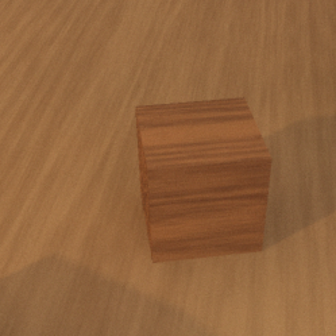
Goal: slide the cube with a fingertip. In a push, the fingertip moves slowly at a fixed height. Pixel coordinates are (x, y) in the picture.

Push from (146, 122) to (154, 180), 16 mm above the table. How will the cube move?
It slides, and turns counterclockwise by about 20° (seen from above).
